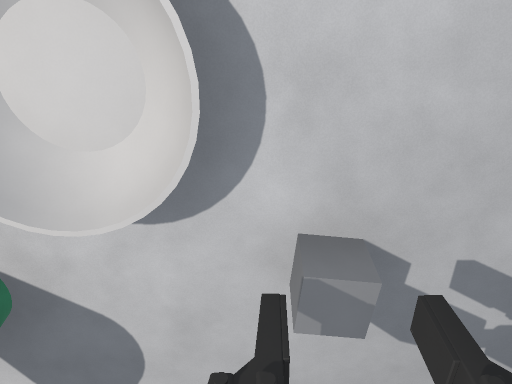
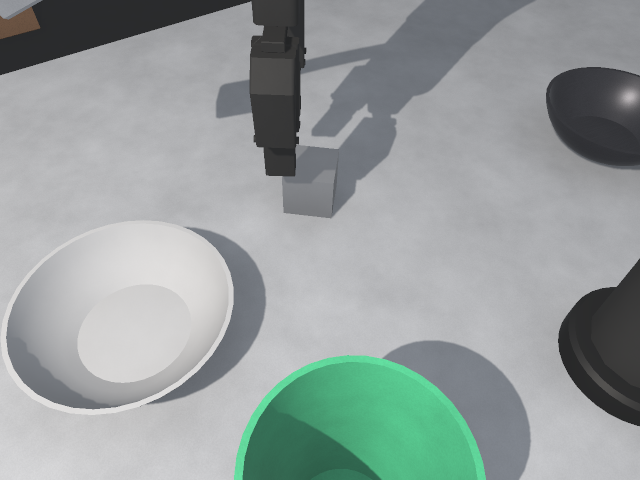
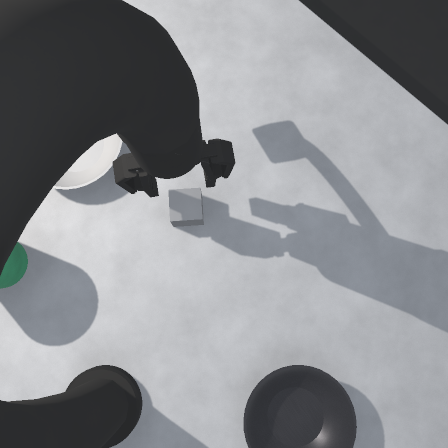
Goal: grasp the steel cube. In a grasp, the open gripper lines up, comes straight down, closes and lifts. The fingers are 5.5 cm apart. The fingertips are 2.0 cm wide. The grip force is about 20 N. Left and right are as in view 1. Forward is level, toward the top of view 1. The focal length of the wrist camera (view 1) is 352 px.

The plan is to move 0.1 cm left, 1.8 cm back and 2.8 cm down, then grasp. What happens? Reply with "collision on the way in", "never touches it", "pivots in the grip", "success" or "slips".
success

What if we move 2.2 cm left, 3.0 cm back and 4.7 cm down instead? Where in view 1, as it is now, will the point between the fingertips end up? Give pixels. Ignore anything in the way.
[288, 289]

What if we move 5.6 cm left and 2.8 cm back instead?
[223, 353]

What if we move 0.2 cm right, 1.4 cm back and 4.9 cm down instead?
[332, 266]
